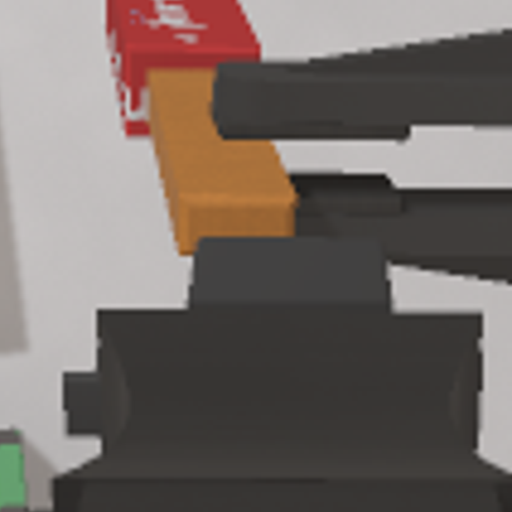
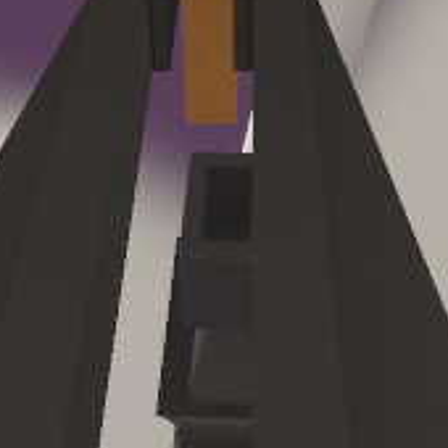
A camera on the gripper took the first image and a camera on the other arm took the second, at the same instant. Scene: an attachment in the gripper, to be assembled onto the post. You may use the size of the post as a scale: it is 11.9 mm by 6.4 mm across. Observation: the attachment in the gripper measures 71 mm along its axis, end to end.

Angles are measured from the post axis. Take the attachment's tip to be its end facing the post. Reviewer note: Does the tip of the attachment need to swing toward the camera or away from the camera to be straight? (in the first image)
The tip needs to swing 2° toward the camera.

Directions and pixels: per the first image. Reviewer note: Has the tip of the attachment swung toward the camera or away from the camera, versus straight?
The tip has swung 2° away from the camera.

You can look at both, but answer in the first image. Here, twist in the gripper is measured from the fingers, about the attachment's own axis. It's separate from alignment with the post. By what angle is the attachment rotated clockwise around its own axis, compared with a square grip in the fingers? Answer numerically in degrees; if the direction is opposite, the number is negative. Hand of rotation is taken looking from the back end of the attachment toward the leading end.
0

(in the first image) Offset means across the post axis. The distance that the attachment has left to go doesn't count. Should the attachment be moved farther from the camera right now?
No

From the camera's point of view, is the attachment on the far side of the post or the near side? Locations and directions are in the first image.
The far side

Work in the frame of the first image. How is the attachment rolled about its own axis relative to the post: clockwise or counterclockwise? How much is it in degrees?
counterclockwise, 2 deg

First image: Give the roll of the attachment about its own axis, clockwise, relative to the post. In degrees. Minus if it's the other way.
-2

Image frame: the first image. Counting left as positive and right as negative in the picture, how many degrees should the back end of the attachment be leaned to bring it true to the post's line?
-7°

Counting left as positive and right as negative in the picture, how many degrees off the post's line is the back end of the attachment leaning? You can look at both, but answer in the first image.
7°
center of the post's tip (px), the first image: (238, 228)
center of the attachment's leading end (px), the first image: (290, 299)
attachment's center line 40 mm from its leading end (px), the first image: (290, 484)
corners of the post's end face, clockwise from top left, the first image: (188, 204), (288, 205), (286, 250), (187, 250)
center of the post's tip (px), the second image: (213, 97)
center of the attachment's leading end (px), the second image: (228, 202)
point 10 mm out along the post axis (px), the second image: (214, 153)
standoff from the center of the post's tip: 16 mm
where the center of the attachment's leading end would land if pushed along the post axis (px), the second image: (226, 115)
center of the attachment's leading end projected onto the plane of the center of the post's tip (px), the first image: (270, 245)
